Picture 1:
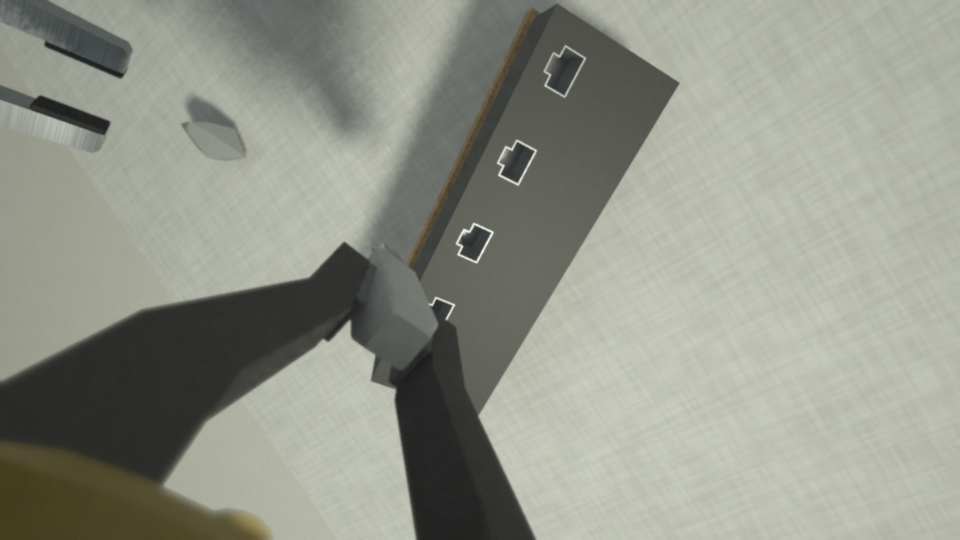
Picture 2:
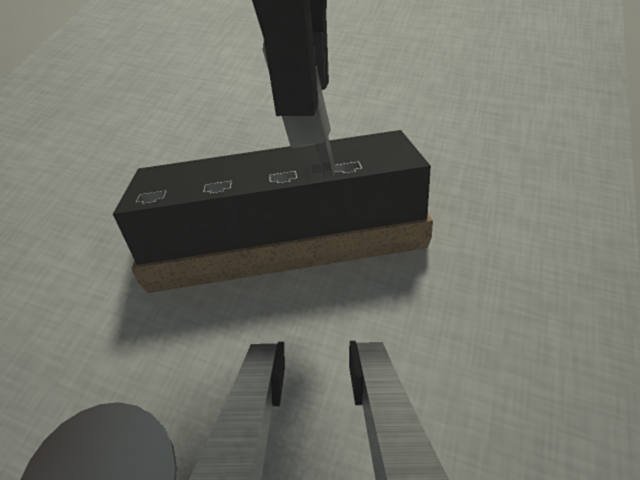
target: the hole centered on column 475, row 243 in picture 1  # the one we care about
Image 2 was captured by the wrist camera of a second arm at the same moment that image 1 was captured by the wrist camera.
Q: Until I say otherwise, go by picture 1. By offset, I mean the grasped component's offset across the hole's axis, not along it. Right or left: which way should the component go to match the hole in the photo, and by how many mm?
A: Right, 31.7 mm
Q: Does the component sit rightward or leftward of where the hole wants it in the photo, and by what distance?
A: Leftward, 31.7 mm
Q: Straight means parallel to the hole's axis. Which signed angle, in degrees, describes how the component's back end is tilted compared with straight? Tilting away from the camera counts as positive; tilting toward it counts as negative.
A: -4°
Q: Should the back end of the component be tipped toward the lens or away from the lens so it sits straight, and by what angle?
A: Away from the lens, 4°
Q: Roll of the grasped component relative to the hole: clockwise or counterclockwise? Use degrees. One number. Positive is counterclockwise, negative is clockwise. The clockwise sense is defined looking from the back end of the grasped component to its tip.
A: -16
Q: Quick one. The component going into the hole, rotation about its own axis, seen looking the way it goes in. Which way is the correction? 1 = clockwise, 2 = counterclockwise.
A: 2
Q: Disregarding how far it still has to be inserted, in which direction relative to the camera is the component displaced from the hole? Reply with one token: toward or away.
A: away
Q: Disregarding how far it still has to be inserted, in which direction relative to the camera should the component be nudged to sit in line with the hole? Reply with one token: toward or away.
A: toward
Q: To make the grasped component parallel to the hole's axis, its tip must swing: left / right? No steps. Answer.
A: right
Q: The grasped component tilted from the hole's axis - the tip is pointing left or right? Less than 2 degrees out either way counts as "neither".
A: left
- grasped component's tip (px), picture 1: (379, 262)
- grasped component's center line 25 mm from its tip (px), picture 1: (386, 290)
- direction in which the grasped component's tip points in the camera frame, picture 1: [-0.27, -0.31, 0.91]
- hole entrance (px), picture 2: (283, 176)
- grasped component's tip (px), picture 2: (321, 176)
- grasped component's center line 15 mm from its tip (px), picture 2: (311, 139)
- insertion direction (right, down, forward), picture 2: [0.10, 0.81, 0.58]
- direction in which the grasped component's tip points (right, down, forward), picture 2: [0.24, 0.84, 0.49]
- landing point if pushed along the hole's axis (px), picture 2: (323, 200)
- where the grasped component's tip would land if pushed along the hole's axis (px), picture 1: (382, 250)
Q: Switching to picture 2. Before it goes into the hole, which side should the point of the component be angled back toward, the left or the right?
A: It should be angled back toward the left.
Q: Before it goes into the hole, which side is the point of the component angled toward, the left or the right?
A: It's angled toward the right.
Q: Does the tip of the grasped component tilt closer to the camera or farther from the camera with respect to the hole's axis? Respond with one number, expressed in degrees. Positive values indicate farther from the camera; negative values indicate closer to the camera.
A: -7
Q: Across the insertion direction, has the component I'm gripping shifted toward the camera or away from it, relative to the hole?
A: It has shifted toward the camera.
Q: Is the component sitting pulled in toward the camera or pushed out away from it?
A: Pulled in toward the camera, 27.3 mm.
